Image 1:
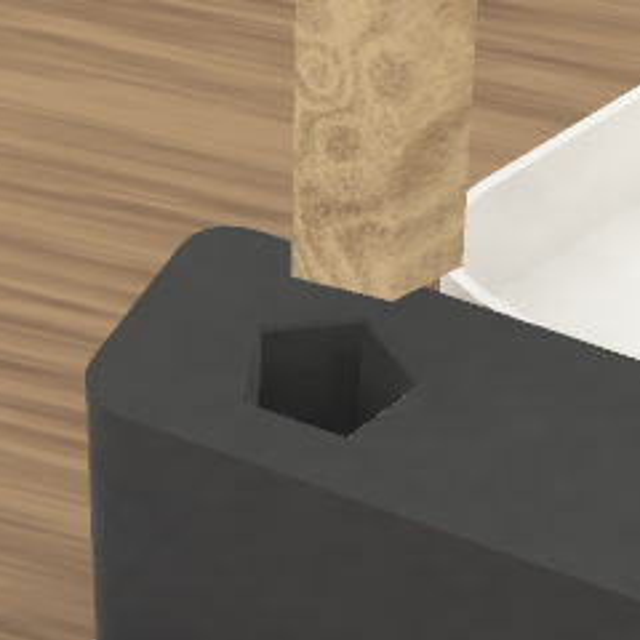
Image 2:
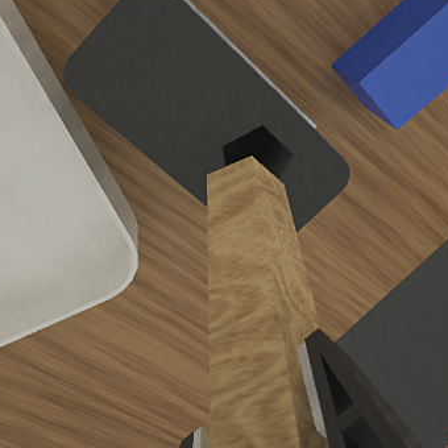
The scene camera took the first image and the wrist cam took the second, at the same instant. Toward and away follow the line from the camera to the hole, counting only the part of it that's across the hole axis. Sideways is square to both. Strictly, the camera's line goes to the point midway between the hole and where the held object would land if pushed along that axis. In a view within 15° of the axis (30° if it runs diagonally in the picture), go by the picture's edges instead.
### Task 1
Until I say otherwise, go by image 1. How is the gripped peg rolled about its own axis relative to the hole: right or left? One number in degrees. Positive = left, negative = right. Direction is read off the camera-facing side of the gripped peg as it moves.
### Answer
1
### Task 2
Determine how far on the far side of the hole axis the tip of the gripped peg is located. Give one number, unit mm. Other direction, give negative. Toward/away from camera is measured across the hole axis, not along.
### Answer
5
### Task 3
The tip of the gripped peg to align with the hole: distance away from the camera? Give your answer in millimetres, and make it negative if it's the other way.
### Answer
-5
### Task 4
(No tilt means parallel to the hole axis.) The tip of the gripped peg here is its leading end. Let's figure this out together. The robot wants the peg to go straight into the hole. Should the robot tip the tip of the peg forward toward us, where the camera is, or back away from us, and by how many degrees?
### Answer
Back away from us, 13 degrees.
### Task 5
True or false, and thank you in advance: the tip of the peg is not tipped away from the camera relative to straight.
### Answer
True
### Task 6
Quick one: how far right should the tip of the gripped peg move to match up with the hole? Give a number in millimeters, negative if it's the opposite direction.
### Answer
-5
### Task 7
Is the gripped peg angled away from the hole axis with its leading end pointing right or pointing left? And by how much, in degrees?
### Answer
2° right
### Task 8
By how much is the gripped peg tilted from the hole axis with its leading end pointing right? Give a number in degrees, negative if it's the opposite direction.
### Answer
2
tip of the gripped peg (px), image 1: (372, 258)
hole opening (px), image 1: (327, 372)
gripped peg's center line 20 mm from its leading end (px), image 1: (376, 121)
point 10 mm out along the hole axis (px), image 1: (330, 318)
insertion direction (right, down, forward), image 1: [-0.10, 0.63, 0.77]
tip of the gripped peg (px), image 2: (243, 189)
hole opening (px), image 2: (256, 161)
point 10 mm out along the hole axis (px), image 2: (261, 172)
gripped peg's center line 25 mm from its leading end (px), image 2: (250, 247)
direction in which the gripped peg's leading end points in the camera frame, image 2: [-0.01, -0.49, 0.87]
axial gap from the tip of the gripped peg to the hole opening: 17 mm
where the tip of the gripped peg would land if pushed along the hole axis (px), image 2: (236, 169)
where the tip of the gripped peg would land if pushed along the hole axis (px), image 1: (365, 351)
